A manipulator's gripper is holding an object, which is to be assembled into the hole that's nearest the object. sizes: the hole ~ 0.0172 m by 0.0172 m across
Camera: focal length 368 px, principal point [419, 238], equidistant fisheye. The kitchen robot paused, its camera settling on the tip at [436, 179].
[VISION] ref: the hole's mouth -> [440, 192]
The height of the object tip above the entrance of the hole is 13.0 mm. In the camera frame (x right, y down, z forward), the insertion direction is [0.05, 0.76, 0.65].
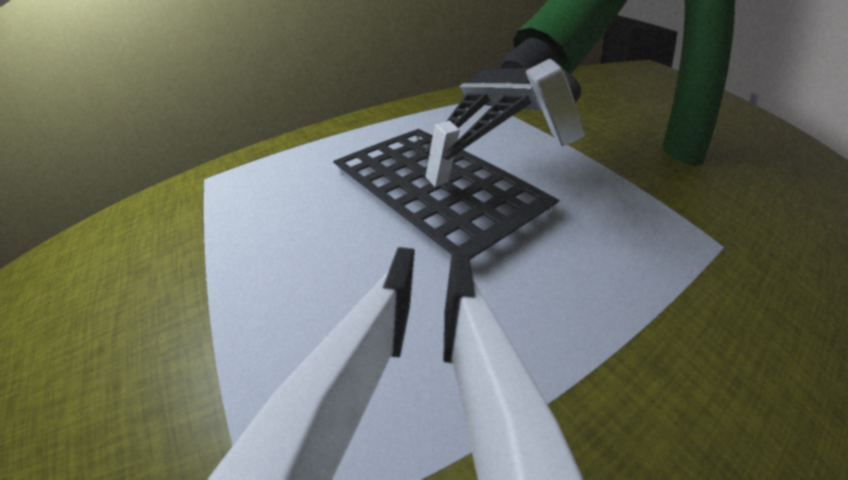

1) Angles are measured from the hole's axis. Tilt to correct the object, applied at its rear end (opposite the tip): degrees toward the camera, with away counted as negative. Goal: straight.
-12°
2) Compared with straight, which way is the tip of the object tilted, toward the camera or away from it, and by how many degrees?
Away from the camera, 12°
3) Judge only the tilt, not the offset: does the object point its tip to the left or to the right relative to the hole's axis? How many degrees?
Left, 10°
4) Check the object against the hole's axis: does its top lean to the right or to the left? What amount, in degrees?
Right, 10°
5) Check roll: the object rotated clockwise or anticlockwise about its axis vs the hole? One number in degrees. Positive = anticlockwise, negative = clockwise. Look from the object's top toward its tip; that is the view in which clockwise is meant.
-4
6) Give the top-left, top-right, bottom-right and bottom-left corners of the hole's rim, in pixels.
[427, 192], [441, 185], [453, 193], [439, 199]
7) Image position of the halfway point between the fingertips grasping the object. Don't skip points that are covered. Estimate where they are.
[435, 155]
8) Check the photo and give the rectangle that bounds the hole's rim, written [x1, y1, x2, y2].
[427, 185, 453, 199]
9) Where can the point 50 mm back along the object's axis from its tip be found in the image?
[445, 136]
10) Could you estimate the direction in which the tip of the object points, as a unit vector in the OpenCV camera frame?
[-0.11, 0.60, 0.79]
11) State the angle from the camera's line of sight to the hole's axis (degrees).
57°
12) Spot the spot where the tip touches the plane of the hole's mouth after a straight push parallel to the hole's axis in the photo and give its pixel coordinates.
[437, 191]
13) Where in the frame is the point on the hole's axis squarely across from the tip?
[439, 180]
